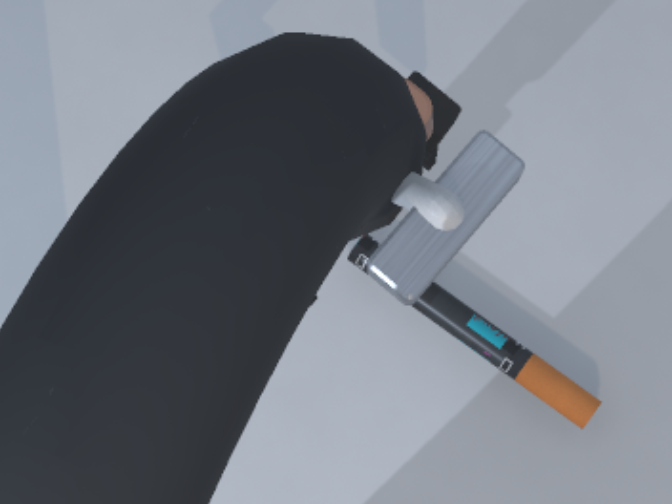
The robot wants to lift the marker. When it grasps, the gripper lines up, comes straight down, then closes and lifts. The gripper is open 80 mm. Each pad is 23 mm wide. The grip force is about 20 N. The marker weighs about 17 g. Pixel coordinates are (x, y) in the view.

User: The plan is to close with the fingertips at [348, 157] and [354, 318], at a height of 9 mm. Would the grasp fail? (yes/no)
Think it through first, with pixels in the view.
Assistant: Way in: clear.
The fingers overlap it by 7 mm from their tips.
They meet a corner or a slope.
That's too steep for friction to hold.
Answer: yes
